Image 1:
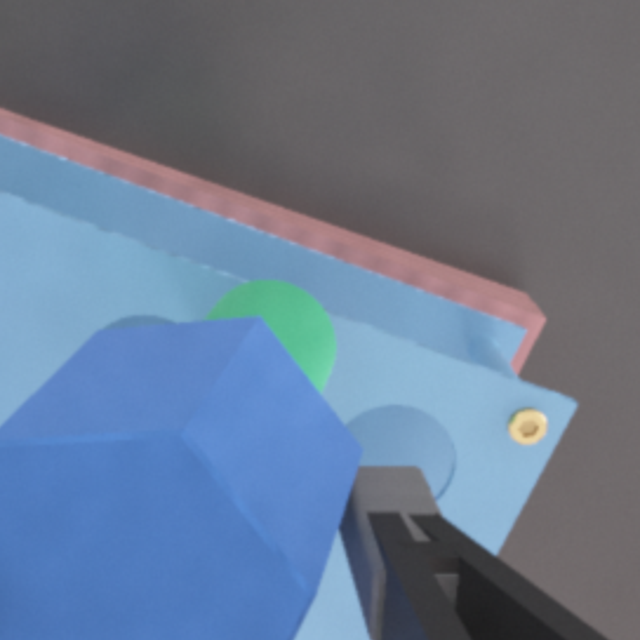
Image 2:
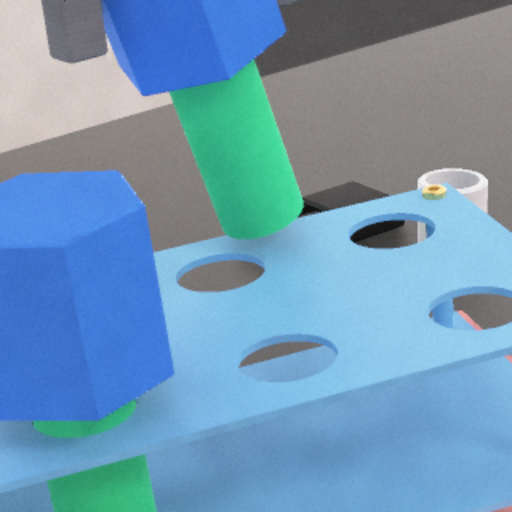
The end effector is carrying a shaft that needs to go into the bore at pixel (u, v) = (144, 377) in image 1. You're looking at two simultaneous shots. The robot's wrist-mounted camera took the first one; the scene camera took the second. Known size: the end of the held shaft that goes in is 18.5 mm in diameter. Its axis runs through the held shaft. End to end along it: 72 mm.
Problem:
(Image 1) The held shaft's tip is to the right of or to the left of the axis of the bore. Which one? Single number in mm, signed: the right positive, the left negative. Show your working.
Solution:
Tip at (269, 344), bore at (144, 377)
Gap along the axis ≈ 5.2 mm
Pushed straight in, it lands at (267, 332)
Its miss has a component of 122.5 px to the right
Scale that way ≈ 6.99 px/mm
Offset = 122.5 / 6.99 = 17.5 mm
Answer: 17.5
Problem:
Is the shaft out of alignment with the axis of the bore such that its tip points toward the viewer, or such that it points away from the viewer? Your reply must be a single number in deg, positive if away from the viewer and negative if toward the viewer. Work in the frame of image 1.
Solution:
0
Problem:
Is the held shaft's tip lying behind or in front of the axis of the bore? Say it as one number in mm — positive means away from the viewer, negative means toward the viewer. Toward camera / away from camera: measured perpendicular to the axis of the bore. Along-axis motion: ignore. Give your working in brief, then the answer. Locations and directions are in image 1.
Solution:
Image 1: tip at (269, 344), bore at (144, 377)
Image 2: tip at (262, 214), bore at (220, 272)
Let g be the gap along the axis, d the offset away from image 1's camera, and s the offset to the right in image 1
s ≈ 17.5 mm
In image 1 it looks -6.8 mm out along the axis: 0.36 g + 0.93 d - 0.12 s = -6.8
In image 2 it looks 11.0 mm out along the axis: 0.91 g - 0.34 d + 0.22 s = 11.0
Solving: g = 5.2 mm, d = -7.1 mm
Answer: -7.1
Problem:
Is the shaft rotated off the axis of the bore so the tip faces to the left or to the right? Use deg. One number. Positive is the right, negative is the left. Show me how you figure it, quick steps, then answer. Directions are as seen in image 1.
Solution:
Tip at (269, 344)
50 mm back along its center line: (177, 496)
If it were straight, that would be at (289, 506)
The difference has a component of 112.0 px to the left
At about 9.72 px/mm, that's 112.0 / 9.72 = 11.5 mm
Its back end leans asin(11.5 / 50) = 13° that way, so its tip points to the right
Answer: 13
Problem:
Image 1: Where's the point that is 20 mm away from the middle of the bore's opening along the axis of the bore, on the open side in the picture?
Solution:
(137, 431)
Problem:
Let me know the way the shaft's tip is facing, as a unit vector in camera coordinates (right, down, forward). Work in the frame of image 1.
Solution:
[0.27, -0.38, 0.88]
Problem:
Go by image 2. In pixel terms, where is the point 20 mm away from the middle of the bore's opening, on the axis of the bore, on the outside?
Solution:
(206, 182)
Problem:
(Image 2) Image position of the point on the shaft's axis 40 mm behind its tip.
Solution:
(201, 48)
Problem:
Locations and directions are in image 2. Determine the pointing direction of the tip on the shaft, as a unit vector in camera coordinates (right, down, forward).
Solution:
[0.28, 0.74, 0.61]
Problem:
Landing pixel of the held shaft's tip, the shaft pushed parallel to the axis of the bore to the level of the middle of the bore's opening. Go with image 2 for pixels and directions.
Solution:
(265, 236)
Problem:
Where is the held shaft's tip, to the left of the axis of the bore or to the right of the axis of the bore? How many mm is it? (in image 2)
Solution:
right, 10.6 mm
